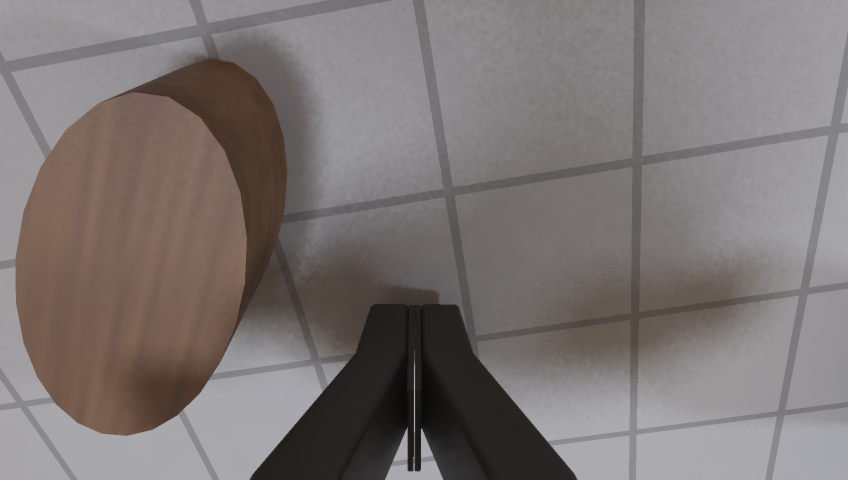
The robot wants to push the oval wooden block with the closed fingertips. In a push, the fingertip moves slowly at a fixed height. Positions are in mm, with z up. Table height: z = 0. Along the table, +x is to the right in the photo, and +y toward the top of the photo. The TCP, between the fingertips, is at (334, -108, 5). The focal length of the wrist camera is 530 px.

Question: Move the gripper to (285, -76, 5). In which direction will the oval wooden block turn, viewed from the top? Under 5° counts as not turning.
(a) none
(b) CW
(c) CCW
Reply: a

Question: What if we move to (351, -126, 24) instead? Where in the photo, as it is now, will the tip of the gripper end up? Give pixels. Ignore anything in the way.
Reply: (487, 452)

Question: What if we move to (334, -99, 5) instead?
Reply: (414, 313)

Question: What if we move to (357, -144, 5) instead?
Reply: (498, 444)
